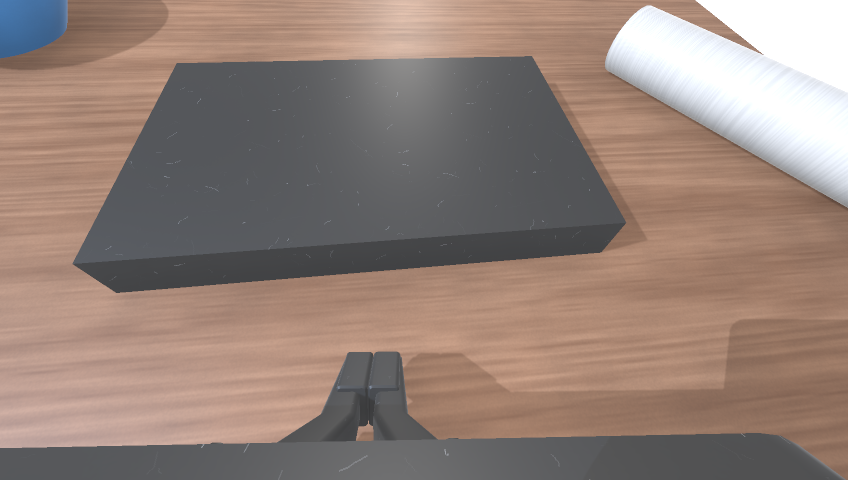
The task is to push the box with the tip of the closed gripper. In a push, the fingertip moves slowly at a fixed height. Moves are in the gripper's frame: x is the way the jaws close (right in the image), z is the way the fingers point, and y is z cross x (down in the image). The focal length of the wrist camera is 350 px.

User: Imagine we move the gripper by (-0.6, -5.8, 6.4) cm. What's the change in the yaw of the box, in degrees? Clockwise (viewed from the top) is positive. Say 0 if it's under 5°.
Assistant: 0

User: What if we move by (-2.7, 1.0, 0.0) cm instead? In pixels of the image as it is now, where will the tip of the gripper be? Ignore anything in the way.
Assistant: (287, 398)
